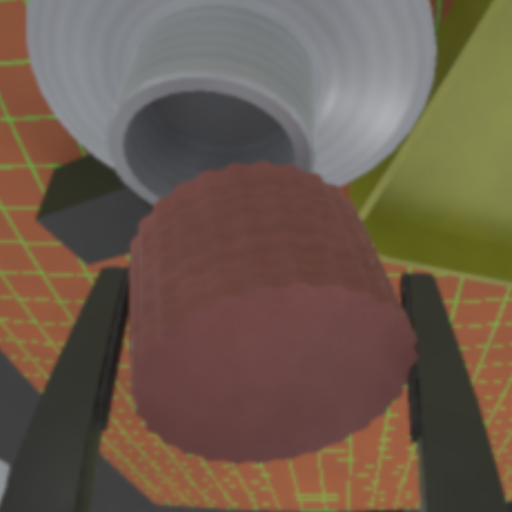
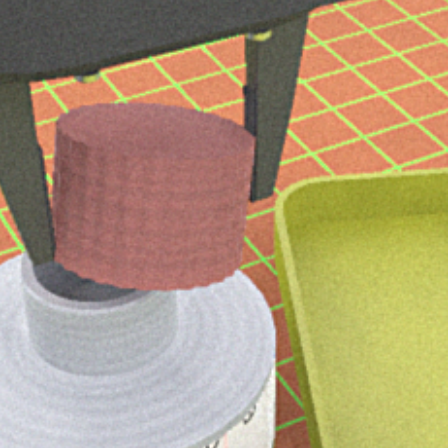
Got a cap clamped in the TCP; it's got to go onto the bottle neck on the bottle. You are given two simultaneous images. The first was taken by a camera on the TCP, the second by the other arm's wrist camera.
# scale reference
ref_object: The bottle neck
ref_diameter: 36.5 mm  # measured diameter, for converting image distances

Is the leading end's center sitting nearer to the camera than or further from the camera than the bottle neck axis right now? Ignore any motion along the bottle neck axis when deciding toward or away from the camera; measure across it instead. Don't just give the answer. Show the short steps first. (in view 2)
View 2: leading end at [145, 252], bottle neck at [96, 259]
View 1: leading end at [249, 263], bottle neck at [208, 158]
Let g be the gap along the axis, d the offset away from view 2's camera, and s the offset to the right in view 2
s ≈ 11.2 mm
In view 2 it looks 0.5 mm out along the axis: 0.78 g + 0.62 d - 0.02 s = 0.5
In view 1 it looks 16.9 mm out along the axis: 0.73 g - 0.69 d + 0.05 s = 16.9
Solving: g = 10.7 mm, d = -12.3 mm
Final answer: nearer
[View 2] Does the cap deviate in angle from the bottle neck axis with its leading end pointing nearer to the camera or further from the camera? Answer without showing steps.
nearer
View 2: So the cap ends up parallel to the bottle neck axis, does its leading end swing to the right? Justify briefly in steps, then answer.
Leading end at [145, 252]
20 mm back along its center line: [153, 165]
If it were straight, that would be at [140, 177]
The difference has a component of 14.9 px to the right
At about 4.72 px/mm, that's 14.9 / 4.72 = 3.2 mm
Its tail end leans asin(3.2 / 20) = 9° that way, so its leading end points to the left
Final answer: yes
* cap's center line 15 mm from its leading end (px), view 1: [263, 324]
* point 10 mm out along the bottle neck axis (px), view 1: [200, 203]
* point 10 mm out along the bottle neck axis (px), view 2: [93, 225]
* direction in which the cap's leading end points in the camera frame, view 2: [-0.11, 0.92, 0.38]
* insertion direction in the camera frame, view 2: [0.01, 0.76, 0.65]
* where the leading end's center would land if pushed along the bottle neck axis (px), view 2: [148, 289]
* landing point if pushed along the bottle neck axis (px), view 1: [253, 215]
